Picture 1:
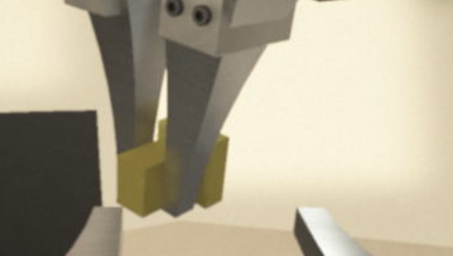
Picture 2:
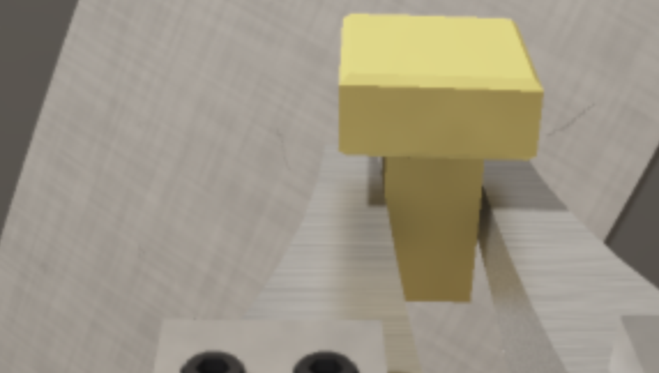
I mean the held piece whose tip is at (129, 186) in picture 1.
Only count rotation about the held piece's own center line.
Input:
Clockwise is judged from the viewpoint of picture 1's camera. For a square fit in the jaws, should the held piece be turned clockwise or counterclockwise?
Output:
Clockwise
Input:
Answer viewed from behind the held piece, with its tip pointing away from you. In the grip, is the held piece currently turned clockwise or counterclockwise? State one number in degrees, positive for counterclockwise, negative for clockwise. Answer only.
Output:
-3
